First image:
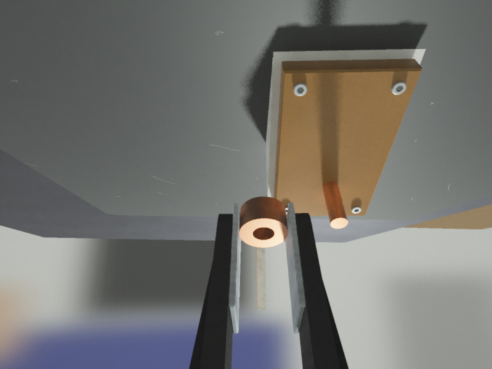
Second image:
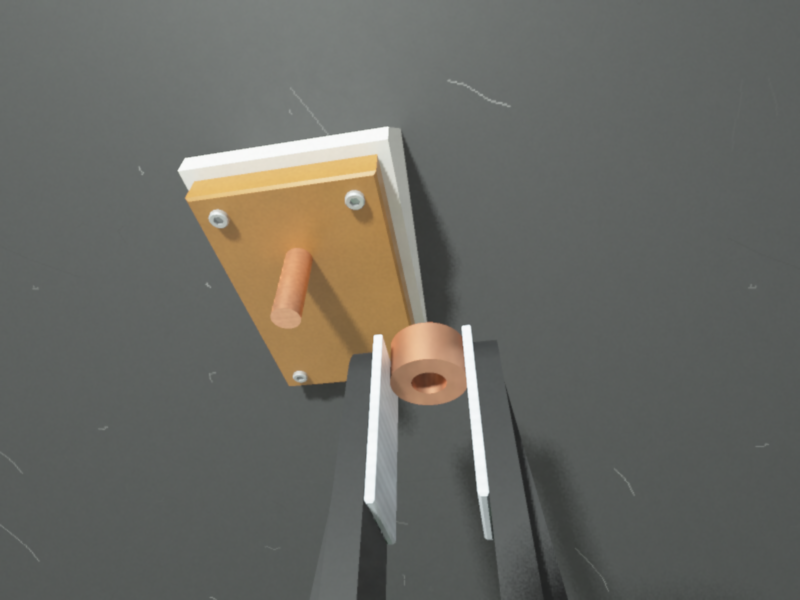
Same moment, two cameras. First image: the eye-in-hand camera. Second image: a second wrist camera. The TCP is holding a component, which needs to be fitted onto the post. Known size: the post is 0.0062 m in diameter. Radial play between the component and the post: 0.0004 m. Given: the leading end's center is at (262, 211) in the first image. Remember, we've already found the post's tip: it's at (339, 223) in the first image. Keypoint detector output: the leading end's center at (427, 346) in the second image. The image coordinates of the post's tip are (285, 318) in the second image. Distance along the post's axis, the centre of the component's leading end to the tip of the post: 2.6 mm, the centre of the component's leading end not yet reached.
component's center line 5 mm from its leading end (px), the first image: (263, 222)
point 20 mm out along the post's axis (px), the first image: (351, 273)
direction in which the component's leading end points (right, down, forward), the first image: [0.01, -0.72, 0.70]
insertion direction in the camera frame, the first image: [0.01, -0.72, 0.70]
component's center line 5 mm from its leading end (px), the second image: (428, 365)
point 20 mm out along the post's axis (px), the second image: (267, 401)
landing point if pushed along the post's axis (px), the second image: (427, 337)
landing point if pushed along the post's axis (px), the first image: (262, 205)
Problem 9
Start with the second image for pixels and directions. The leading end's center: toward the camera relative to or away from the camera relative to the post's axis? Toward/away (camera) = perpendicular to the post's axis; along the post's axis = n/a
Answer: away
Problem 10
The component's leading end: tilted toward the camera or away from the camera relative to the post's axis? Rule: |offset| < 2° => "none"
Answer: none
